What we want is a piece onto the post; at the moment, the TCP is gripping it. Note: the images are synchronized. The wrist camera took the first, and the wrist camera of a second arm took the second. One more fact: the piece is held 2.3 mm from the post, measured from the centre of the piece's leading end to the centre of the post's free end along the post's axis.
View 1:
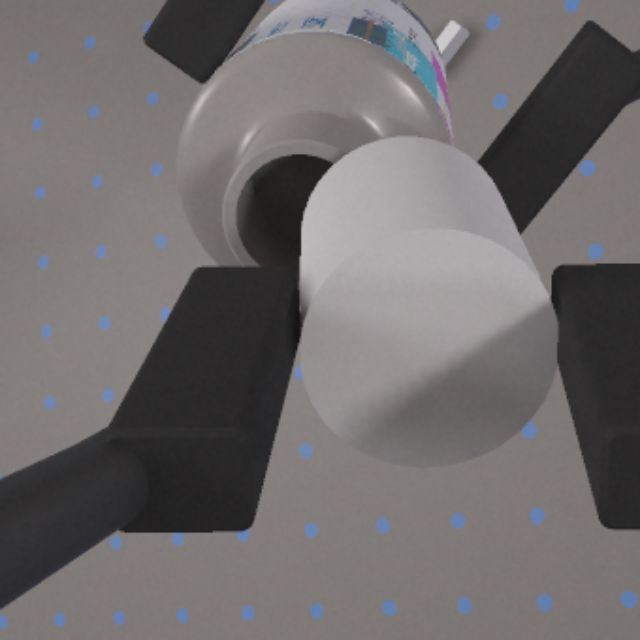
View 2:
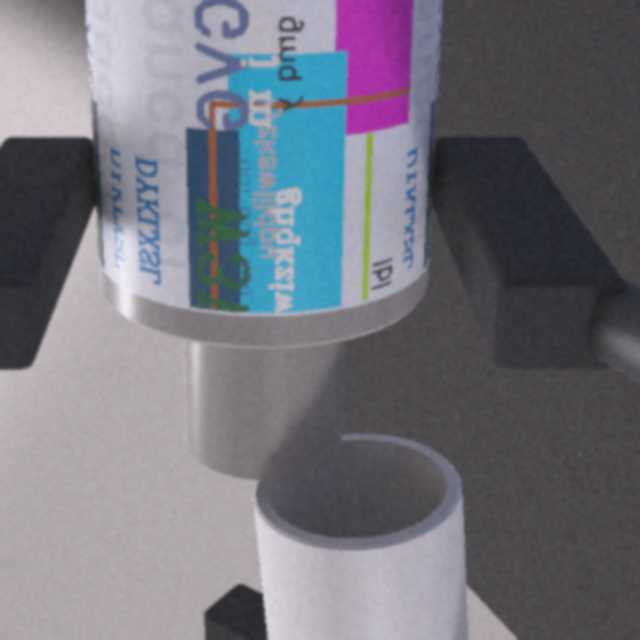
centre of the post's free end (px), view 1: [301, 219]
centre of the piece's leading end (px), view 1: [405, 237]
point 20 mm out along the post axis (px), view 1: [283, 275]
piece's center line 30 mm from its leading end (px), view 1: [429, 348]
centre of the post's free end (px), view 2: [263, 439]
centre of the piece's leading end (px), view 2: [356, 485]
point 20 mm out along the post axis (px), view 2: [263, 589]
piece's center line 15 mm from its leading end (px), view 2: [365, 602]
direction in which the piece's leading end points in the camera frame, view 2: [-0.09, -0.95, -0.29]
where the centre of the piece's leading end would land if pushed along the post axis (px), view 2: [356, 466]
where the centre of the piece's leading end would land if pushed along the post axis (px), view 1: [405, 231]
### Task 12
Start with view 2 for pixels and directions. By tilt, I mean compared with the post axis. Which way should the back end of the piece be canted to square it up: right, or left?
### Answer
It should be canted left.
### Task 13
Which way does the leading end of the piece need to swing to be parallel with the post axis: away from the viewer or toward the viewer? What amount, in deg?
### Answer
toward, 0.7°
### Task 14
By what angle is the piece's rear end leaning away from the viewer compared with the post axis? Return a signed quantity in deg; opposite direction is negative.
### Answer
-0.7
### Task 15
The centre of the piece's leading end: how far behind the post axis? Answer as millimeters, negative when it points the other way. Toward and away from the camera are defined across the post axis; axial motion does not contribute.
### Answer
-5.1
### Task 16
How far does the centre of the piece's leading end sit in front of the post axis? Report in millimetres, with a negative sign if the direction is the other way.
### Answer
5.1
